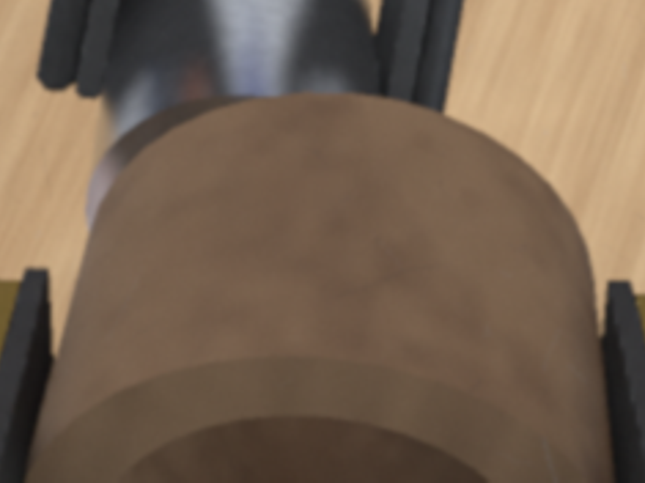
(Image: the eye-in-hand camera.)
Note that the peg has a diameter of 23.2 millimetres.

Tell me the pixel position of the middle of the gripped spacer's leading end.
(338, 286)
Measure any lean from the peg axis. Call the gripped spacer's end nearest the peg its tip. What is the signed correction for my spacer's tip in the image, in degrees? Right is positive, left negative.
-6°
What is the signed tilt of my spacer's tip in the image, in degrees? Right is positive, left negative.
6°
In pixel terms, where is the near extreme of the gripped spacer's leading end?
(338, 89)
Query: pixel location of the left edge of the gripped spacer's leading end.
(87, 272)
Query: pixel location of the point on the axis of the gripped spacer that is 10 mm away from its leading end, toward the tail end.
(328, 407)
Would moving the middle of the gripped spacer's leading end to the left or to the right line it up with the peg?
Left
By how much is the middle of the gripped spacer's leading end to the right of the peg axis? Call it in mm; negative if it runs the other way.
7
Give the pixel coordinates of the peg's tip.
(238, 212)
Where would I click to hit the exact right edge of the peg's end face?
(389, 208)
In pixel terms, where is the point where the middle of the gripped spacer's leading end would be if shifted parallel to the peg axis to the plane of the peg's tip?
(333, 195)
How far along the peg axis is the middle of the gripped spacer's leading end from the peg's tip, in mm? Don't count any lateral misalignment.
9 mm
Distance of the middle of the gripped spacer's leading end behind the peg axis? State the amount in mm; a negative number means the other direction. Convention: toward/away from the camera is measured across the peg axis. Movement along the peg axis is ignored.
-1
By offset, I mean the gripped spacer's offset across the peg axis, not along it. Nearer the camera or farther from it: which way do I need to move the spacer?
Farther from it.
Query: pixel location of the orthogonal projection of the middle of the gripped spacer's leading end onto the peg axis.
(236, 303)
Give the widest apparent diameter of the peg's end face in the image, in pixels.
303
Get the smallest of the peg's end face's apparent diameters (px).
224
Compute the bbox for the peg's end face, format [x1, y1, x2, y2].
[85, 94, 388, 320]
